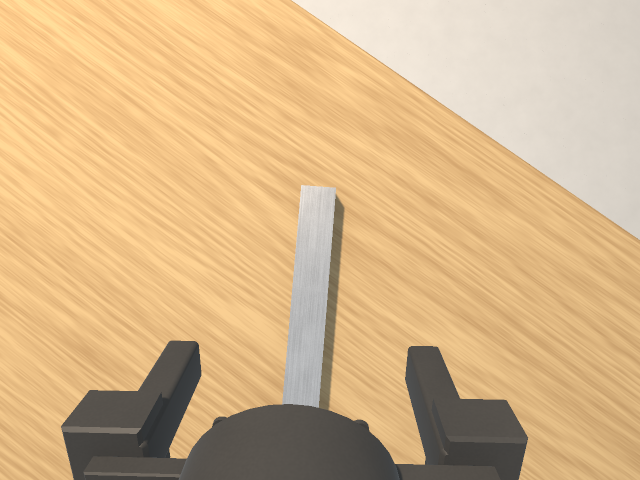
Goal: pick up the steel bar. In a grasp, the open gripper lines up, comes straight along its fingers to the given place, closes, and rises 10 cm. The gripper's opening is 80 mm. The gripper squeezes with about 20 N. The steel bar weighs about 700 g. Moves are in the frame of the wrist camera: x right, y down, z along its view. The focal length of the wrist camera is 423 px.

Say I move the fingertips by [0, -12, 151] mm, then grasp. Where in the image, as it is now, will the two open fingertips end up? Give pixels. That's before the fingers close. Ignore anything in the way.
[258, 285] and [365, 287]

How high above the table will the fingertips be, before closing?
10 mm

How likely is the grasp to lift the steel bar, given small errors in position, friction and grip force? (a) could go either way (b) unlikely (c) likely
c
